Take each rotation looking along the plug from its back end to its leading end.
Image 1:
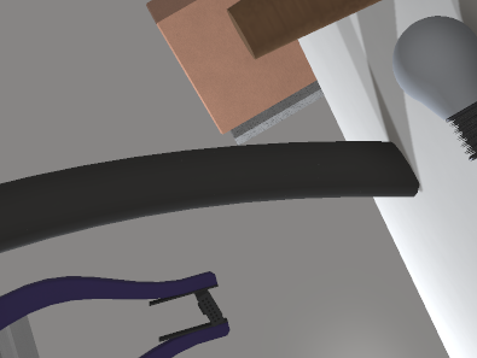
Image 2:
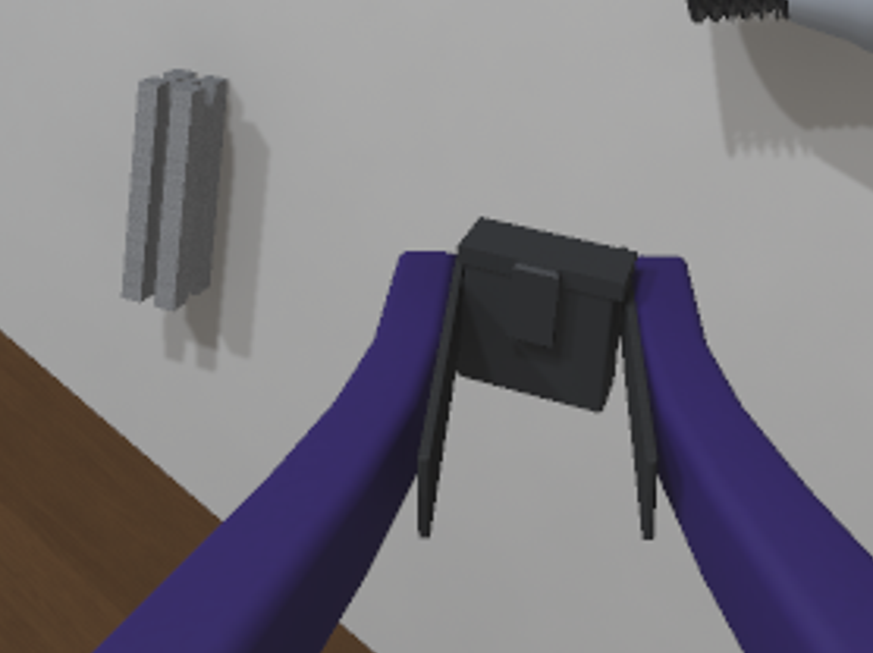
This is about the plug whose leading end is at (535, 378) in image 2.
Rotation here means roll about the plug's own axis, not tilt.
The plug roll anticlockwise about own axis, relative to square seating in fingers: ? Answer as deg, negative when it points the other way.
-16
